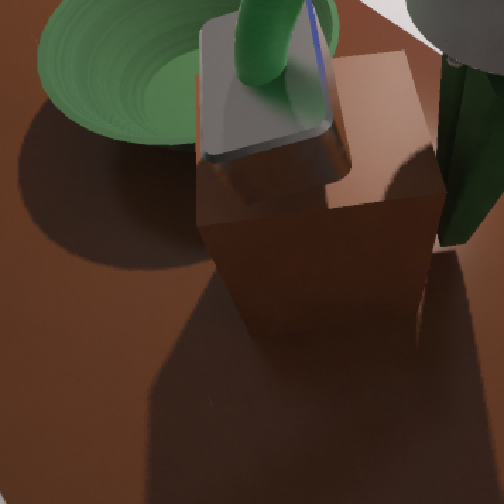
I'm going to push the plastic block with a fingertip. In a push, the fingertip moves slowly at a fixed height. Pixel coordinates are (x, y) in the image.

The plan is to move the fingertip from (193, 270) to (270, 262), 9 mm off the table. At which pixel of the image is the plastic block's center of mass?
(320, 208)

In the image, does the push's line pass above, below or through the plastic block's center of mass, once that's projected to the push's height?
Through it

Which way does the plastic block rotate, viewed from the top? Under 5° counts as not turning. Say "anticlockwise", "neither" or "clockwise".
neither
